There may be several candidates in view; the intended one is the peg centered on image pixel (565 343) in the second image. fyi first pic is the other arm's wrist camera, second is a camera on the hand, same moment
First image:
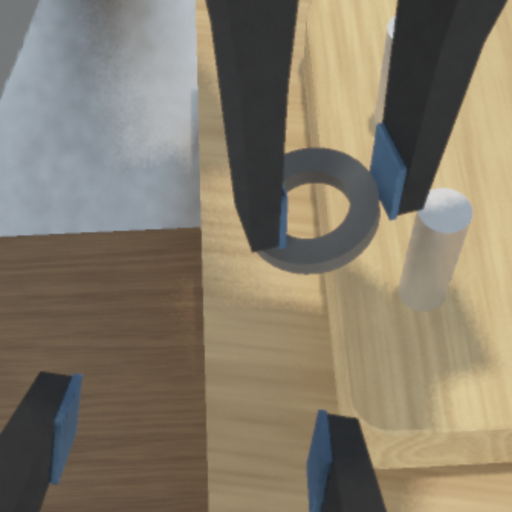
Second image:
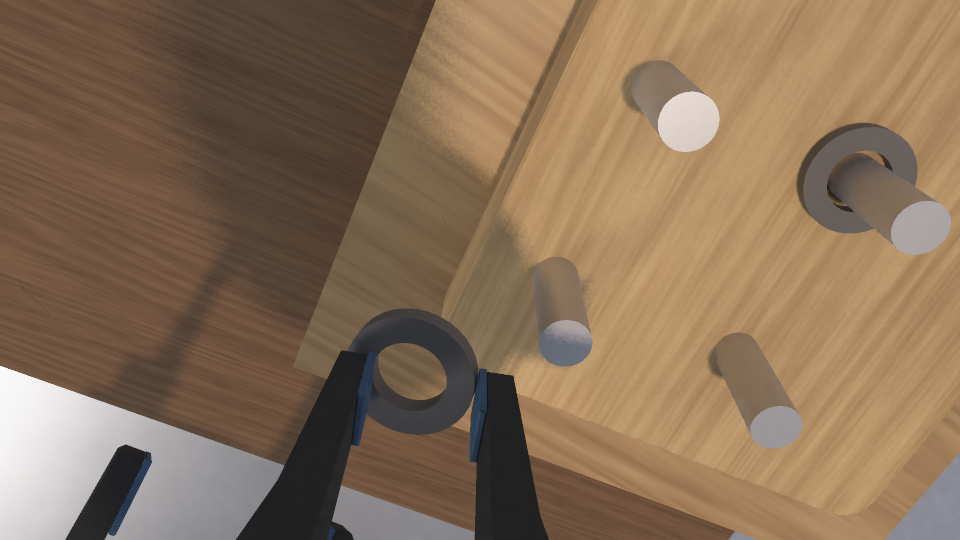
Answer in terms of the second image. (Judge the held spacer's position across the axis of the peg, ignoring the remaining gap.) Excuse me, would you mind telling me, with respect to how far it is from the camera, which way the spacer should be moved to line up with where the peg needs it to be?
Farther from the camera
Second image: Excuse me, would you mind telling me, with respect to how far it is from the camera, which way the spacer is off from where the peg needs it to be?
Too near the camera
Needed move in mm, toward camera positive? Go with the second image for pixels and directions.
-2.3 mm
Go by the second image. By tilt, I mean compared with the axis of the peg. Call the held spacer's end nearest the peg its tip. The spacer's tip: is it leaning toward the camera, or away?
away
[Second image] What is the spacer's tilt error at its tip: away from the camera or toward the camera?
The tip is off by 2° away from the camera.
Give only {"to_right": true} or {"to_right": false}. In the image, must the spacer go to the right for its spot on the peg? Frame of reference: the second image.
{"to_right": true}
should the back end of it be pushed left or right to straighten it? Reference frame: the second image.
right
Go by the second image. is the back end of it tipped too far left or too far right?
left
